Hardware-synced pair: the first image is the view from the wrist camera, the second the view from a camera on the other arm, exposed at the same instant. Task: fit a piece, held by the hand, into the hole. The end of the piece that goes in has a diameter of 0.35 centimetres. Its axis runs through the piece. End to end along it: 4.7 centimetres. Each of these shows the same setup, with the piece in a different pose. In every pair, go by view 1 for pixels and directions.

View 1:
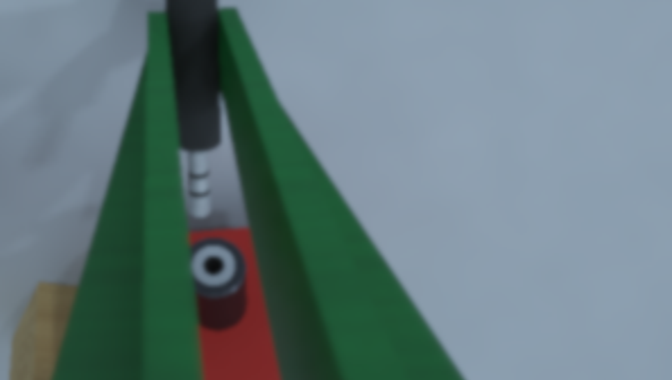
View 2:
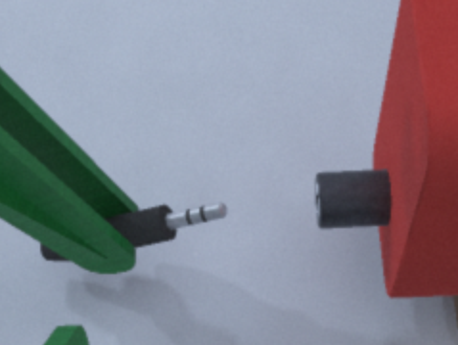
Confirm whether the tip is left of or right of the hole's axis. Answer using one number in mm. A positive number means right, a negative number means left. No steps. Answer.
-1.5
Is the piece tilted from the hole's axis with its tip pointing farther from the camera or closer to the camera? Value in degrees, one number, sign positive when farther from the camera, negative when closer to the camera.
-24.3
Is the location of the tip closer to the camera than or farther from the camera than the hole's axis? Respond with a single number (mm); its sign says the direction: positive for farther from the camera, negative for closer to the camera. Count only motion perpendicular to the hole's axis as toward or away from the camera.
-0.8
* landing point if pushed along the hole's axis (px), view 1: (206, 270)

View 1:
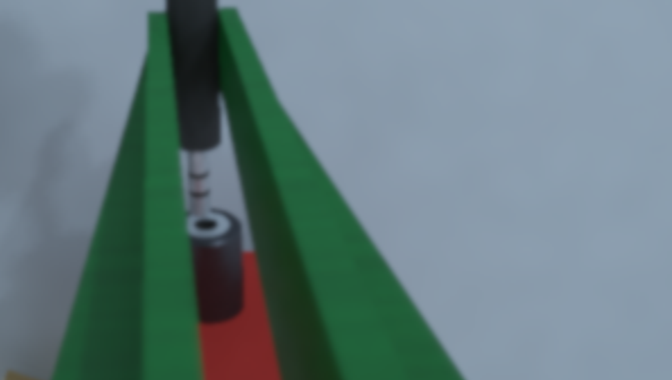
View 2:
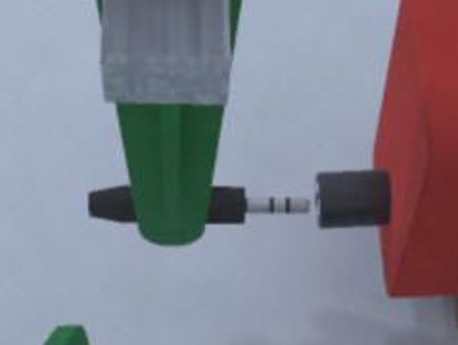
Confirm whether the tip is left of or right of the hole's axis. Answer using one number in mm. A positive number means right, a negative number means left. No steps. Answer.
-0.9
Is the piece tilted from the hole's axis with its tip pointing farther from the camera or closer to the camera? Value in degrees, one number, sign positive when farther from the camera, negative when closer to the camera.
5.4
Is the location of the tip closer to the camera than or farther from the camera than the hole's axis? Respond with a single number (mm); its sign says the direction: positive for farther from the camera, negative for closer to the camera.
0.4
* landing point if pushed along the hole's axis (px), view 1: (200, 223)

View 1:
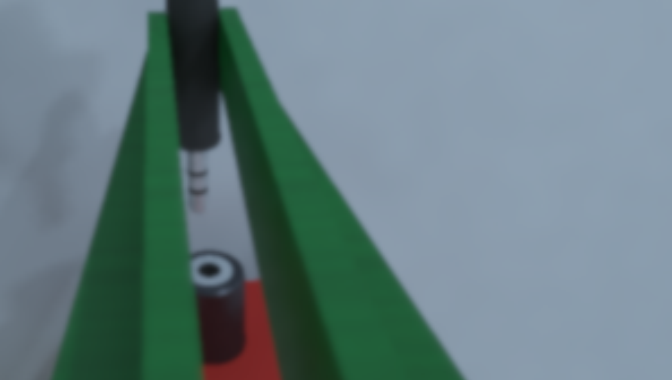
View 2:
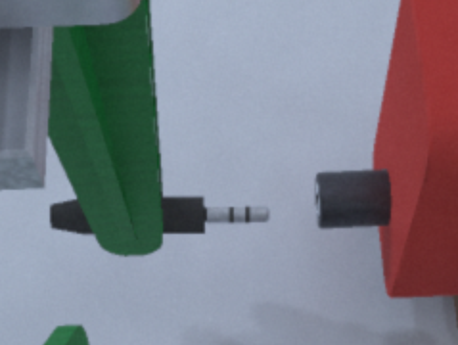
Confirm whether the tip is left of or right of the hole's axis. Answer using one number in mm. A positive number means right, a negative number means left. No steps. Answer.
-1.4
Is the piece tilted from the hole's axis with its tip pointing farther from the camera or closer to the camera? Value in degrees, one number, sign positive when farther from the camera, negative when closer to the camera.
3.9
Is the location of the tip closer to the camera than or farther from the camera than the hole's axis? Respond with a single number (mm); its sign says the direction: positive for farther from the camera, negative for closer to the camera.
2.6
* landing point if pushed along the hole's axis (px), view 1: (200, 260)

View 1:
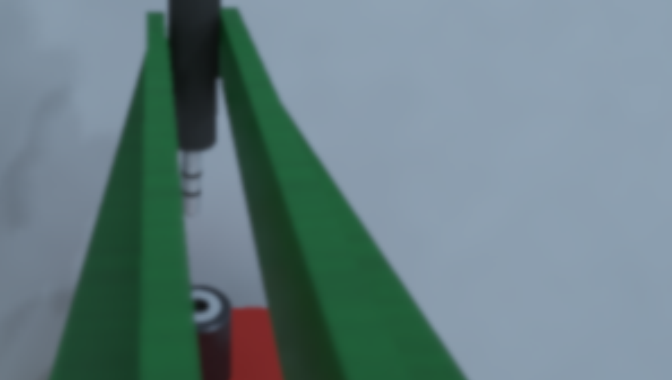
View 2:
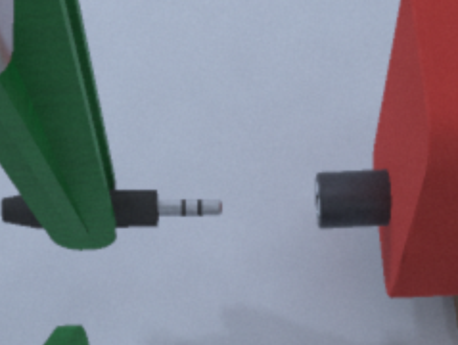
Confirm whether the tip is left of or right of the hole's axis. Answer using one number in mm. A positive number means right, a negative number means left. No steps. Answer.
-1.0
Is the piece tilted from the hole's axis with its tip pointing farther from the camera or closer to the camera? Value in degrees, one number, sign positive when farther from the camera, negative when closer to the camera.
0.4
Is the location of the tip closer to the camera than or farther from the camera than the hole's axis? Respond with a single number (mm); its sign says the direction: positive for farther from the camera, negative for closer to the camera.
-1.1
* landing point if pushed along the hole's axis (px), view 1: (192, 310)

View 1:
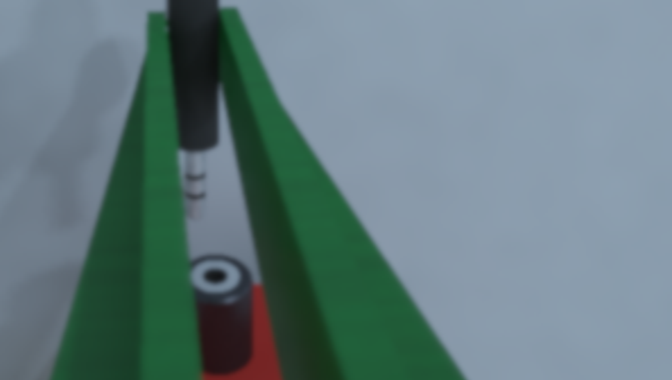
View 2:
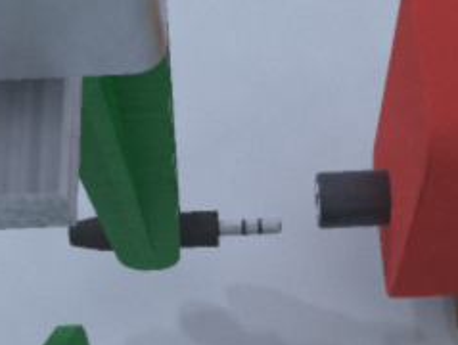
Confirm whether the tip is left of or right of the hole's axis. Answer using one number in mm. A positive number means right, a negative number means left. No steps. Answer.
-2.9
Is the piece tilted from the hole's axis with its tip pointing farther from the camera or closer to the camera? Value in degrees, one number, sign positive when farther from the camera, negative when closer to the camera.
-2.1
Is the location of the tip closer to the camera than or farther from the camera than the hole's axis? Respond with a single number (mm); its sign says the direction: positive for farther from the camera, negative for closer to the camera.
5.5
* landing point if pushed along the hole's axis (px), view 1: (197, 255)

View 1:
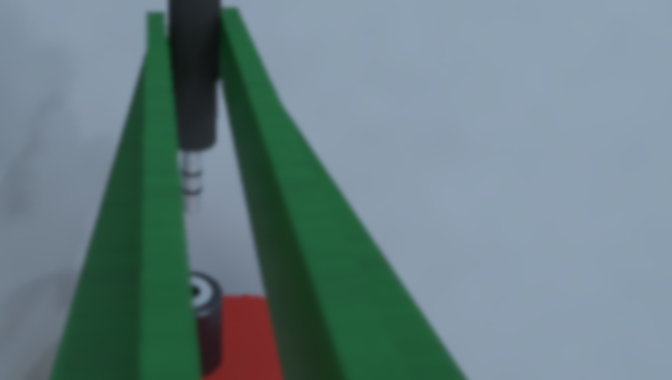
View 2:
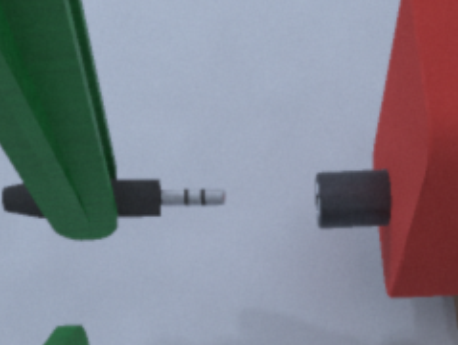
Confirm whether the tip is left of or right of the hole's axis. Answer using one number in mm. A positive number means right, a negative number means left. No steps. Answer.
0.5
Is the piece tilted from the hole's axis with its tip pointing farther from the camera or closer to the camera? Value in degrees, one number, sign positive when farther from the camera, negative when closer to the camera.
1.5
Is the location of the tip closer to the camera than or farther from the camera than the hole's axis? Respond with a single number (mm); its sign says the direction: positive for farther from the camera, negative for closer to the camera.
-2.6
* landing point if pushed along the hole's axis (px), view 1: (192, 301)
